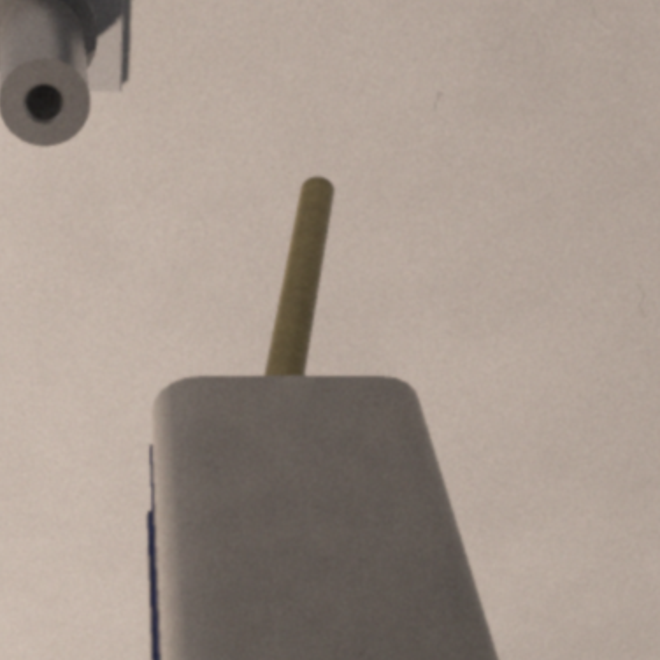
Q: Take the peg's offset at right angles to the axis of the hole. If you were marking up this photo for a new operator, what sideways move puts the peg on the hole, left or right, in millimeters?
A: Left, 30.1 mm
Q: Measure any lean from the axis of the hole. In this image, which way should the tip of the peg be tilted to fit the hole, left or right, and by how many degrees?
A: Left, 17 degrees
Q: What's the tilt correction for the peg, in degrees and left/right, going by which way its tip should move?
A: 17° left
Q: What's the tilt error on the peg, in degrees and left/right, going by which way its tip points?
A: 17° right
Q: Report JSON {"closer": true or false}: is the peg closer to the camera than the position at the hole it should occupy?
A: {"closer": false}
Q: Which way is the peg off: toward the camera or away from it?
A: Away from the camera, 13.9 mm.
